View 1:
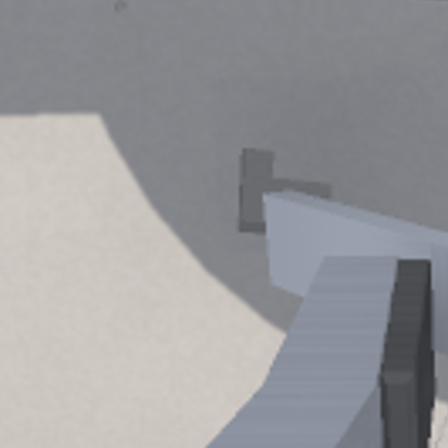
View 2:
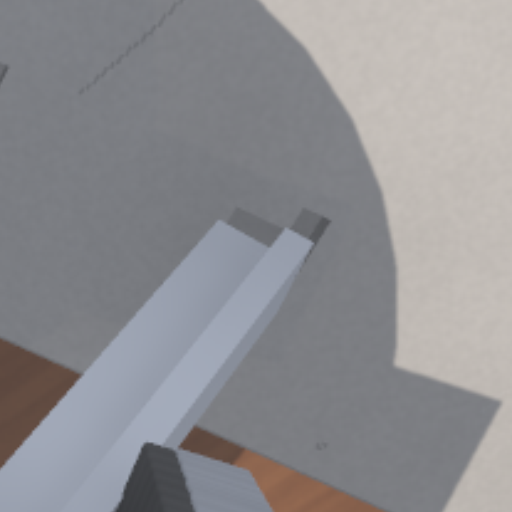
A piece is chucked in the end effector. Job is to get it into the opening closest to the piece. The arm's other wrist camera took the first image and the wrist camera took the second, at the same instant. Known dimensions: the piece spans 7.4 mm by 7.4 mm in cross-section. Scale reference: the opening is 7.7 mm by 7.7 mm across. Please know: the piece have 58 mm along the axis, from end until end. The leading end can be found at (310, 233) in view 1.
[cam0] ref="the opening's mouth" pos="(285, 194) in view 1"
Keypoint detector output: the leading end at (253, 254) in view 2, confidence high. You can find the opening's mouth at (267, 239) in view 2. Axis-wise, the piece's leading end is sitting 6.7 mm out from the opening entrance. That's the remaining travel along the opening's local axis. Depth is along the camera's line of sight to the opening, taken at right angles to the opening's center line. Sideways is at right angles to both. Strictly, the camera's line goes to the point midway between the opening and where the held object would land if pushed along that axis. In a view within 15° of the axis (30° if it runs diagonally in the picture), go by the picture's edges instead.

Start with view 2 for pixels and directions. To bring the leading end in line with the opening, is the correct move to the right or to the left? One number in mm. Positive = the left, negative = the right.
-1.5
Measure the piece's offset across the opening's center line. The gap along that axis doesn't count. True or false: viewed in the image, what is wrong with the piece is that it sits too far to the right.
False
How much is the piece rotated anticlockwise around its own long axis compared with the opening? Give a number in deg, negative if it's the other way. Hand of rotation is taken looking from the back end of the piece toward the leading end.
7
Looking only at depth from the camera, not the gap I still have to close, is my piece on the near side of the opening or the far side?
It's on the near side.
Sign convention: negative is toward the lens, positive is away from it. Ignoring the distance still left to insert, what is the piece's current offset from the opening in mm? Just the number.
-2.4
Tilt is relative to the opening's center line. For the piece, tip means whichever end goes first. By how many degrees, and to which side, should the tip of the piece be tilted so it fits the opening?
29° to the left
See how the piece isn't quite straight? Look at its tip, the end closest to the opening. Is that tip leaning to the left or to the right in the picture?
Right
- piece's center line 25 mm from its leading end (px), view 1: (423, 269)
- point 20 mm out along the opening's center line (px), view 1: (255, 298)
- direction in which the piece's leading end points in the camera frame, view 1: [-0.43, -0.14, 0.89]
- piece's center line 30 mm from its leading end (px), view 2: (91, 456)
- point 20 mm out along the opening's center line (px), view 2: (317, 345)
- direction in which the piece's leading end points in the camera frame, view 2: [0.51, -0.42, 0.75]
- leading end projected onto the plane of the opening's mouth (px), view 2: (240, 223)
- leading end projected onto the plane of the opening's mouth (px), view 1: (318, 201)
